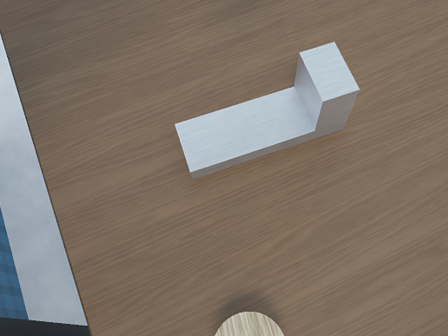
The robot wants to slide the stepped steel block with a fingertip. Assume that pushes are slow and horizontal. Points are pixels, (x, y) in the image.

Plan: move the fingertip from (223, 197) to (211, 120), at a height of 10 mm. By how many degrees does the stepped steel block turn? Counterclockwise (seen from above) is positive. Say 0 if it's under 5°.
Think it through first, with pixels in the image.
In the image, it goes mostly up.
The center of mass is at (285, 111). Projected to the push's height, it's at (284, 118).
The push's line passes left of the center of mass.
Pushing up, left of the center of mass, turns it clockwise.
Answer: -32
